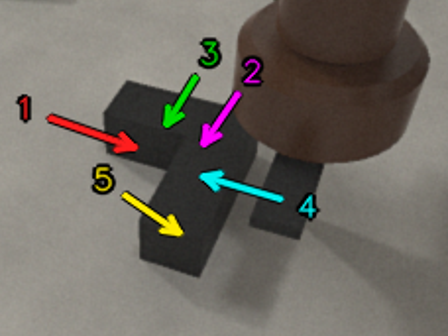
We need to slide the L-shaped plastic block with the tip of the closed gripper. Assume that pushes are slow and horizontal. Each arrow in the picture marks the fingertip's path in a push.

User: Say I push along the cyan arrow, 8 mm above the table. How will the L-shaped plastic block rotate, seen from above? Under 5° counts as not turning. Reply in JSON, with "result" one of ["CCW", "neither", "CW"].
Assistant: {"result": "neither"}
